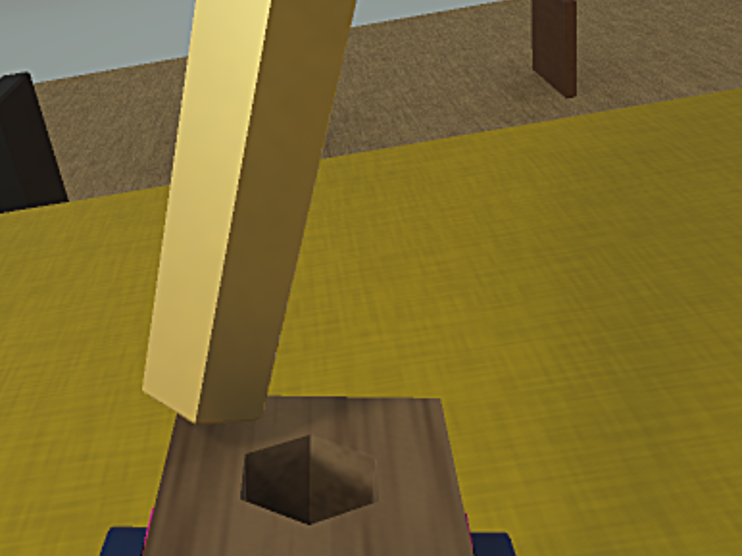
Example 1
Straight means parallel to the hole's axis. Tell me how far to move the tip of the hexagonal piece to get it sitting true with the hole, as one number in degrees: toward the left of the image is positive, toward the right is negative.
-11.8°
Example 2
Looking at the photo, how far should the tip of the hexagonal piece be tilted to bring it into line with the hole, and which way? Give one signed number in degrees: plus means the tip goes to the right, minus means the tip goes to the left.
11.8°
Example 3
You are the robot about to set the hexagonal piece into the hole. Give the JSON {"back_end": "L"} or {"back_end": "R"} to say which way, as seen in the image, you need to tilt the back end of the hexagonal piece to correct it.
{"back_end": "L"}
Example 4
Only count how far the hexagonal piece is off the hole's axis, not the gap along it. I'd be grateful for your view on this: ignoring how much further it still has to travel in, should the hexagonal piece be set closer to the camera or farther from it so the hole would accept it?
closer
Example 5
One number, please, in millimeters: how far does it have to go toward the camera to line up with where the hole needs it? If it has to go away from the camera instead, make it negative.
+8.0 mm
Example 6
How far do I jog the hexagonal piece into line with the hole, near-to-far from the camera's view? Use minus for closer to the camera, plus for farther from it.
-8.0 mm
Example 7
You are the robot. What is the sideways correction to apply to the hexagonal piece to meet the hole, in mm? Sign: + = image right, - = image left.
+8.9 mm
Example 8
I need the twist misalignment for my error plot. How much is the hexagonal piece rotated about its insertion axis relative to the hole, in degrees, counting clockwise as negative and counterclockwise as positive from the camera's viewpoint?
-4.6°
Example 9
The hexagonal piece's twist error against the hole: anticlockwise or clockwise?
The twist error is clockwise.
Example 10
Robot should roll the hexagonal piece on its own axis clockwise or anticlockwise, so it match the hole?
anticlockwise
